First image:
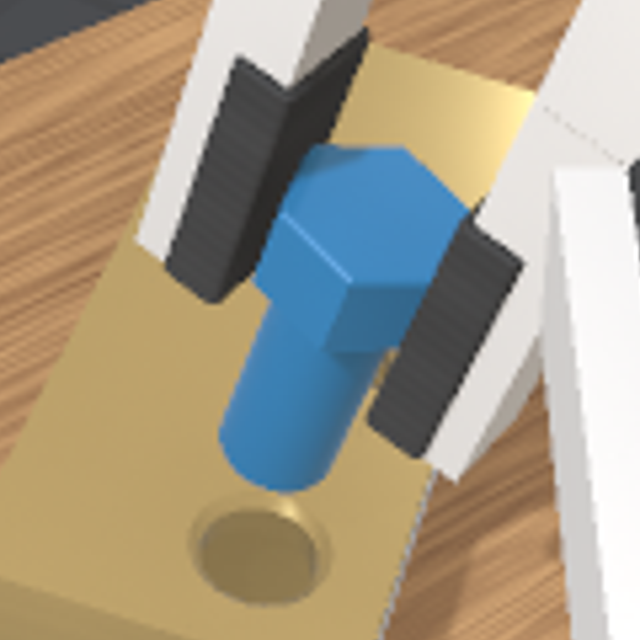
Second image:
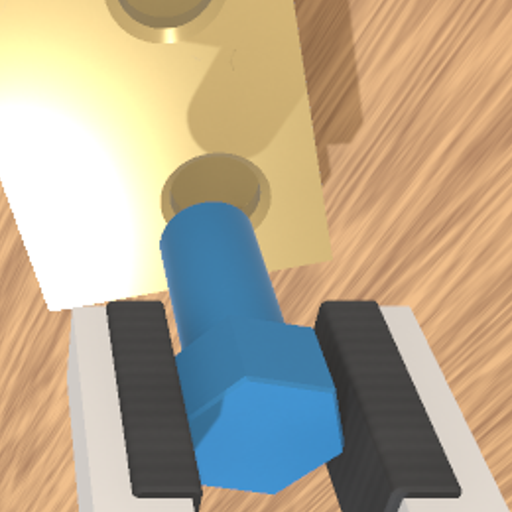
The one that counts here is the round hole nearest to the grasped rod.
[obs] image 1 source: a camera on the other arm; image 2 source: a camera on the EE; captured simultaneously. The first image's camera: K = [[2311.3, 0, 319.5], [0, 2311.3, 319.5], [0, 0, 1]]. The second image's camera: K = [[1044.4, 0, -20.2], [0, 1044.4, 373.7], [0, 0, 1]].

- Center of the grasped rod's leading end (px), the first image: (277, 442)
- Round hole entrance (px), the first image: (260, 547)
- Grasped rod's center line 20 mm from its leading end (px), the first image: (316, 353)
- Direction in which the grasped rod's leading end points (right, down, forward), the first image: [-0.27, 0.61, 0.74]
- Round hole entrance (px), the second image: (215, 200)
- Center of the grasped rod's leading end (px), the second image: (206, 241)
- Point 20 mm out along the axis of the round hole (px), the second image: (218, 263)
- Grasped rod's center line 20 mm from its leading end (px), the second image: (226, 313)
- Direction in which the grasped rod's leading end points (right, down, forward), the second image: [0.00, -0.67, 0.74]
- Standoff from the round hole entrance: 18 mm
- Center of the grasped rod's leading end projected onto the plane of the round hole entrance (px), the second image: (204, 186)
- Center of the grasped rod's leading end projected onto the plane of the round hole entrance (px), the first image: (259, 525)
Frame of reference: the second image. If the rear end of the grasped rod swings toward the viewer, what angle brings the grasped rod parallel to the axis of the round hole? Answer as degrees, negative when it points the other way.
1
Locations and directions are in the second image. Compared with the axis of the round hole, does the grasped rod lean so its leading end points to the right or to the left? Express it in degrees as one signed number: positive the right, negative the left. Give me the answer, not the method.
-8
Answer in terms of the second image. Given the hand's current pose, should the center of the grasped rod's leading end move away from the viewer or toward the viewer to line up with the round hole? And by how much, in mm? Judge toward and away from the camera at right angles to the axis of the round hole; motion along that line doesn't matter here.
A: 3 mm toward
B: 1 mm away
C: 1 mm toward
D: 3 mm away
D
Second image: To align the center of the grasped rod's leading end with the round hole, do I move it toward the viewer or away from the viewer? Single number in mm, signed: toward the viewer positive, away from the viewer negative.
-3
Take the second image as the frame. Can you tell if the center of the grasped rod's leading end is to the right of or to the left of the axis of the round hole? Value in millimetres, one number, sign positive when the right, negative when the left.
-2
